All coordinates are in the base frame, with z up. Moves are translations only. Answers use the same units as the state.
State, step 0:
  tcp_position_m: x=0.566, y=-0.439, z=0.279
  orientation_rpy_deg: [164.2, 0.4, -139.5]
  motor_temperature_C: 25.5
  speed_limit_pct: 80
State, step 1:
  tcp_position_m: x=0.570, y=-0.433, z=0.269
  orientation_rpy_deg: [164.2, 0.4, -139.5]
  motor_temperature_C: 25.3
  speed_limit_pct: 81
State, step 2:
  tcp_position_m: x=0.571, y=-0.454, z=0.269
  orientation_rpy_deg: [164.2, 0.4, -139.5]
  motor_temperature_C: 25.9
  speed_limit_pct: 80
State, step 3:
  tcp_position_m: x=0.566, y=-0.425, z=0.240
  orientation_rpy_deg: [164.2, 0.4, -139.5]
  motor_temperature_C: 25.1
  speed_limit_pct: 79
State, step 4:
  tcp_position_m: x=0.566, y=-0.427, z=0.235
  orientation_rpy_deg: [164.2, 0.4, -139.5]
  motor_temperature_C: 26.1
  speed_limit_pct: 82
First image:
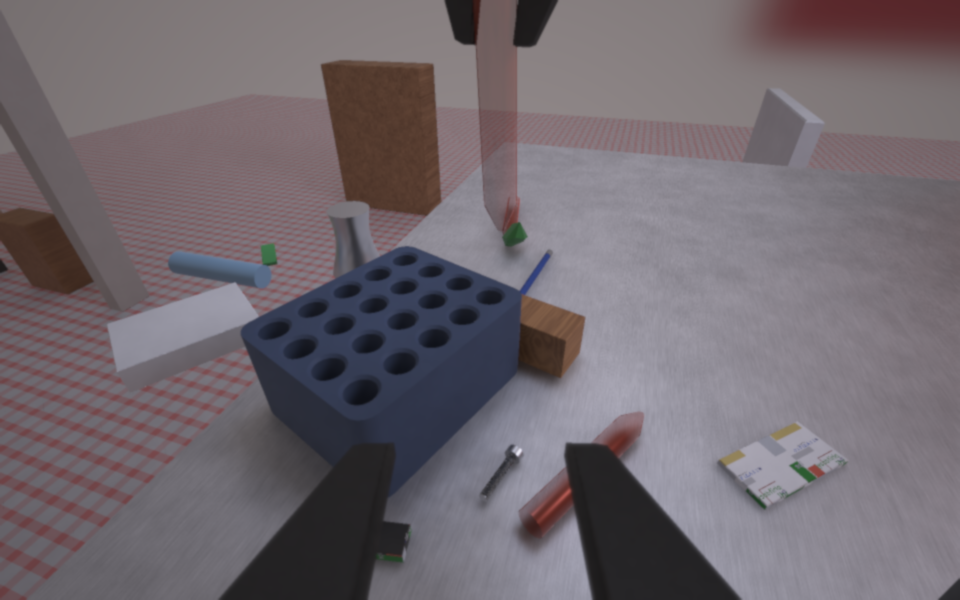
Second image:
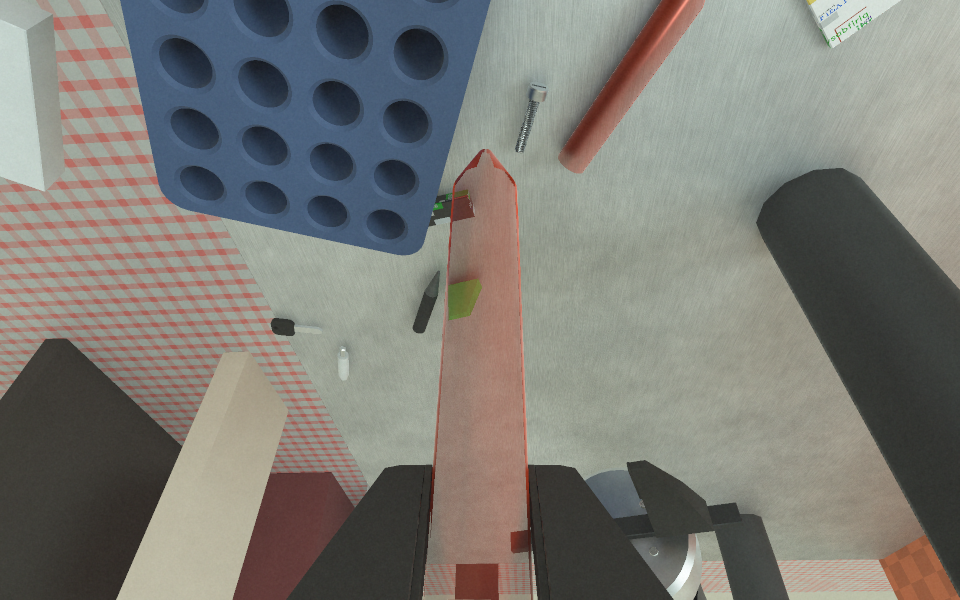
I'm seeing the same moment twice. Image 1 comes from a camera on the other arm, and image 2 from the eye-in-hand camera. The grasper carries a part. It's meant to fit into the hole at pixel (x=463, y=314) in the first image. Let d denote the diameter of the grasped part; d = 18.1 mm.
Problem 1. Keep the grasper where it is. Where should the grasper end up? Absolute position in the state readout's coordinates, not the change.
x=0.566, y=-0.427, z=0.235
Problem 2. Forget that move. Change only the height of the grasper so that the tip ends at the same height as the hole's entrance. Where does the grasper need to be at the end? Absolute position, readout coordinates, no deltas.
x=0.566, y=-0.427, z=0.166
